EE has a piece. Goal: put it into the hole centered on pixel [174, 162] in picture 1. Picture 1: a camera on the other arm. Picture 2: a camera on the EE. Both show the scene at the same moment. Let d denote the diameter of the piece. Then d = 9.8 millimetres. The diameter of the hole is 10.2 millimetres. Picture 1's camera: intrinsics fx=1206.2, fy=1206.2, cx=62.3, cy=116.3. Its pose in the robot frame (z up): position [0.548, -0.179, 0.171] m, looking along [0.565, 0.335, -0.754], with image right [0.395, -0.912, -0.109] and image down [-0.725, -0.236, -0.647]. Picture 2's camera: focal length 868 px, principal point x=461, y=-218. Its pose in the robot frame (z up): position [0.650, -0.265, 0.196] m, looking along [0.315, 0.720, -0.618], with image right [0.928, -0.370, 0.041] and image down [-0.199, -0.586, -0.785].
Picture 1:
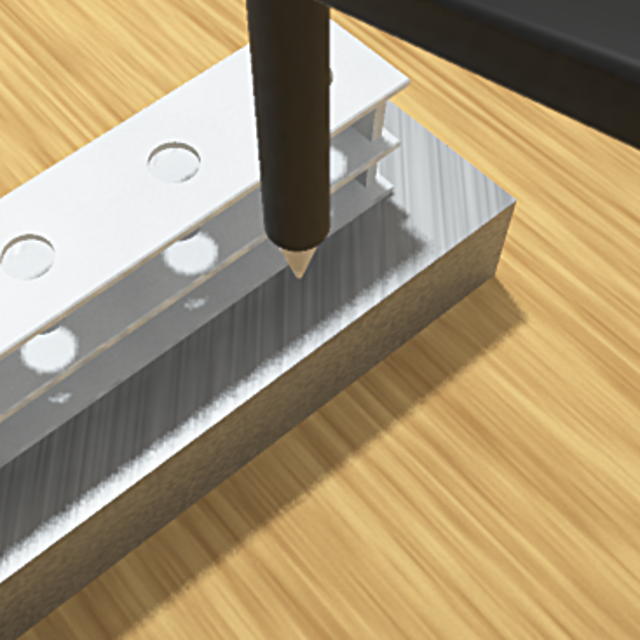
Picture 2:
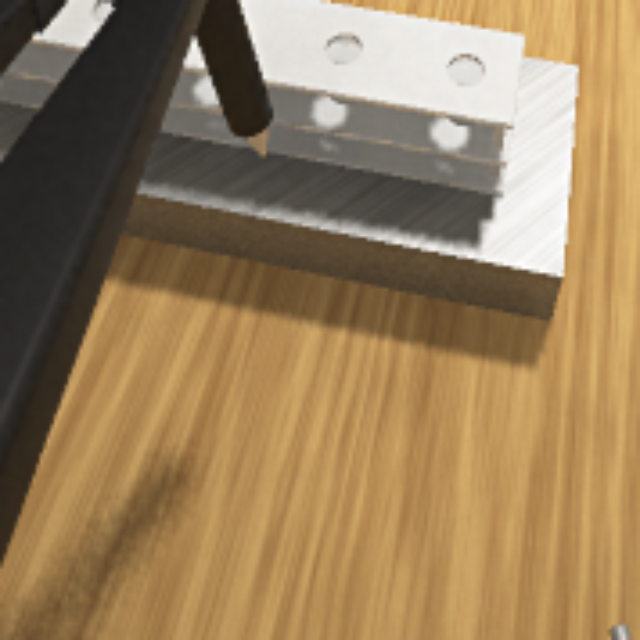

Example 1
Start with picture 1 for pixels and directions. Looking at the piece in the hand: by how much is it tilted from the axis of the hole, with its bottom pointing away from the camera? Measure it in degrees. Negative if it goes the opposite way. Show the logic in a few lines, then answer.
If it were straight, the piece would be seen about 33° from end-on
It's seen about 30° from end-on
Its tail end leans 33 - 30 = 3° closer to the camera, so its bottom points farther from the camera
Final answer: +3

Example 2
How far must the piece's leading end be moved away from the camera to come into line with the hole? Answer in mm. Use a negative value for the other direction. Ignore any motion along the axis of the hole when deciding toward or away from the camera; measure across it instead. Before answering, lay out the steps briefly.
Picture 1: bottom at x=299, y=275, hole at x=174, y=162
Picture 2: bottom at x=263, y=154, hole at x=344, y=49
Let g be the gap along the axis, d the offset away from picture 1's camera, and s the offset to the right in picture 1
s ≈ 21.5 mm
In picture 1 it looks -19.3 mm out along the axis: 0.62 g + 0.78 d - 0.06 s = -19.3
In picture 2 it looks -19.8 mm across the axis (right is positive): 0.86 d + 0.51 s = -19.8
Solving: g = 16.0 mm, d = -35.8 mm
Final answer: +35.8

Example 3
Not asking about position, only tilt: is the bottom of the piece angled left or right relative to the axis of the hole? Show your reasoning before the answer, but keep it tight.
Bottom at x=299, y=275
50 mm back along its center line: x=290, y=79
If it were straight, that would be at x=313, y=62
The difference has a component of 23.9 px left
At about 7.94 px/mm, that's 23.9 / 7.94 = 3.0 mm
Its tail end leans asin(3.0 / 50) = 3° that way, so its bottom points right
Final answer: right

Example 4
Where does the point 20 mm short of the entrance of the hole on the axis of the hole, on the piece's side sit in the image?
x=169, y=93

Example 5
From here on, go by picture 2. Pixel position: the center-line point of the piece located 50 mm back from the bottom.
x=216, y=17

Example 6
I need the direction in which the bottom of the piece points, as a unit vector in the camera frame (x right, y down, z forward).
[0.04, 0.79, 0.61]

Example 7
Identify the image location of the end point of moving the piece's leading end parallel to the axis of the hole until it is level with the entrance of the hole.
x=270, y=190

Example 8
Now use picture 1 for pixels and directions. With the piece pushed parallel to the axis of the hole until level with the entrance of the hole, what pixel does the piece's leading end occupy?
x=295, y=328

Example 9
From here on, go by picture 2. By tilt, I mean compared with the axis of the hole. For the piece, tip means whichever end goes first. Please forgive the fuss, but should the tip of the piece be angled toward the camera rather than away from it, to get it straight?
No

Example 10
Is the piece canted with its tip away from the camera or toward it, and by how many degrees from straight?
Tip toward the camera, 2°

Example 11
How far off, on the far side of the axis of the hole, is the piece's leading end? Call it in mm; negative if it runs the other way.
-35.2

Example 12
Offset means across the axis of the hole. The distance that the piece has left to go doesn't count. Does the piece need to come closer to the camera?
No.
